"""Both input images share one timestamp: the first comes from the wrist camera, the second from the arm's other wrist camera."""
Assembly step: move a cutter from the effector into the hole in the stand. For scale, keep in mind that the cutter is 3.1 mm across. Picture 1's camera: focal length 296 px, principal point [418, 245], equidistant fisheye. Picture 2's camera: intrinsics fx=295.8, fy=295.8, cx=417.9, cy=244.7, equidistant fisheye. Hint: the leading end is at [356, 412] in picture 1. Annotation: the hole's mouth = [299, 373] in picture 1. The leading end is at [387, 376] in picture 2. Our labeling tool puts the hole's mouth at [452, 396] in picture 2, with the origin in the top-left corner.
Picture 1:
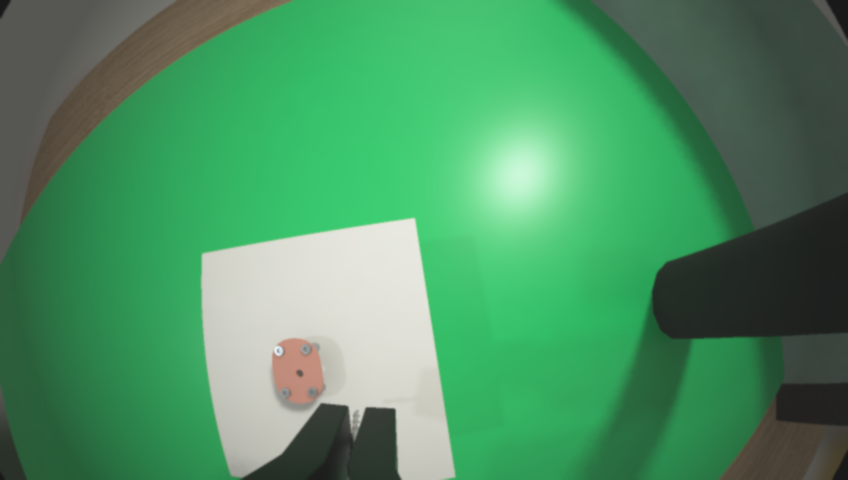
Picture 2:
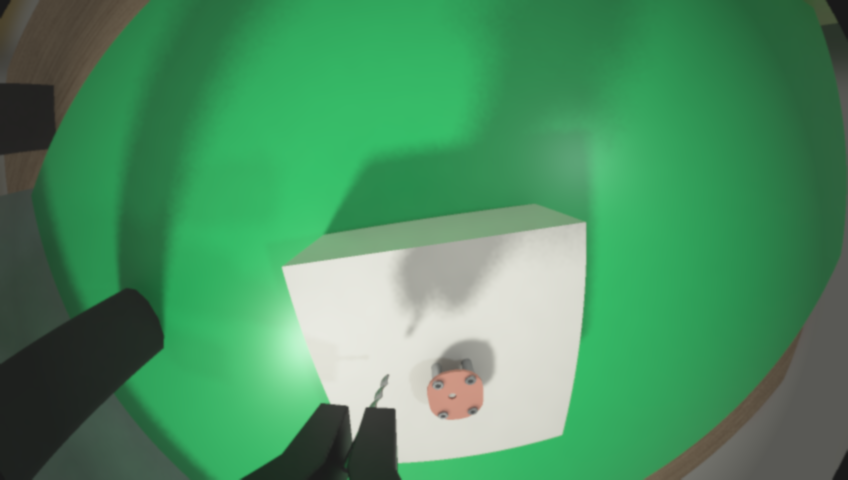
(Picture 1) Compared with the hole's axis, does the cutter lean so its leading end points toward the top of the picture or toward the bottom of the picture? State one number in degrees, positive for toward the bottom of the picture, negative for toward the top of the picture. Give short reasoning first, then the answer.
Leading end at [356, 412]
30 mm back along its center line: [355, 437]
If it were straight, that would be at [339, 436]
The difference has a component of 0.5 px toward the bottom of the picture
At about 2.54 px/mm, that's 0.5 / 2.54 = 0.2 mm
Its tail end leans asin(0.2 / 30) = 0° that way
Answer: 0
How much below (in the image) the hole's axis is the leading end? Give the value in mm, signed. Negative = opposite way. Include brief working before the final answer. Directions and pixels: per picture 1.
Leading end at [356, 412], hole at [299, 373]
Gap along the axis ≈ 3.1 mm
Pushed straight in, it lands at [358, 410]
Its miss has a component of 31.2 px toward the bottom of the picture
Scale that way ≈ 2.07 px/mm
Offset = 31.2 / 2.07 = 15.1 mm
Answer: 15.1
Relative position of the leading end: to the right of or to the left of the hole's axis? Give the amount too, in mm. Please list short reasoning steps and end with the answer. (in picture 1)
Leading end at [356, 412], hole at [299, 373]
Gap along the axis ≈ 3.1 mm
Pushed straight in, it lands at [358, 410]
Its miss has a component of 58.5 px right
Scale that way ≈ 2.1 px/mm
Offset = 58.5 / 2.1 = 27.9 mm
Answer: 27.9 mm right
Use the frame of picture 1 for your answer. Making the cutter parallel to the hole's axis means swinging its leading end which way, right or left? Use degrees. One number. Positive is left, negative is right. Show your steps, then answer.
Leading end at [356, 412]
30 mm back along its center line: [355, 437]
If it were straight, that would be at [339, 436]
The difference has a component of 15.6 px right
At about 2.86 px/mm, that's 15.6 / 2.86 = 5.5 mm
Its tail end leans asin(5.5 / 30) = 11° that way, so its leading end points left
Answer: -11
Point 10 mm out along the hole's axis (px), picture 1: [290, 376]
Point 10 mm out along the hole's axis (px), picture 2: [454, 412]
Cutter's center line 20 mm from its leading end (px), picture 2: [372, 409]
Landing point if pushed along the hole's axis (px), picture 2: [388, 371]
